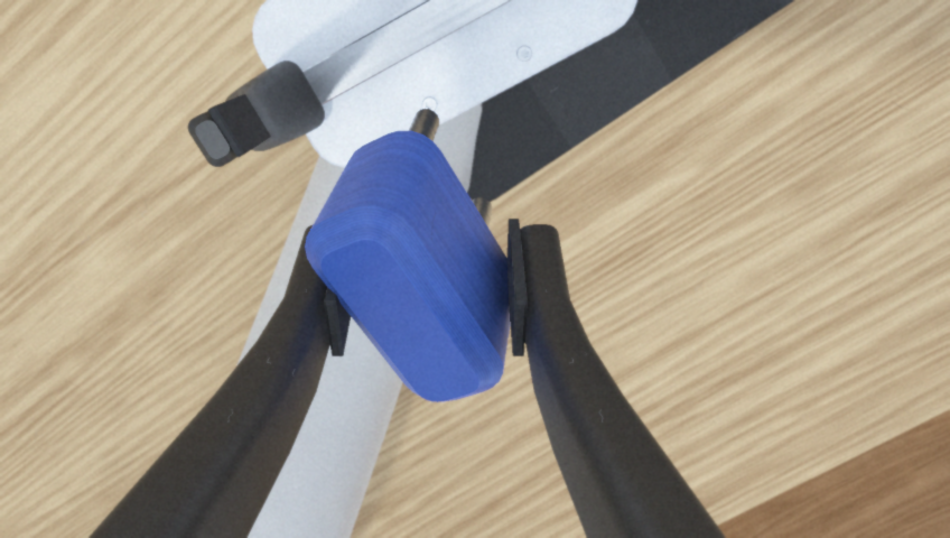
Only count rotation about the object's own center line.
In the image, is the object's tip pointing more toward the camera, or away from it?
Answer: away
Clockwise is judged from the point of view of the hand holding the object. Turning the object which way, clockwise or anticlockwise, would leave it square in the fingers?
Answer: clockwise
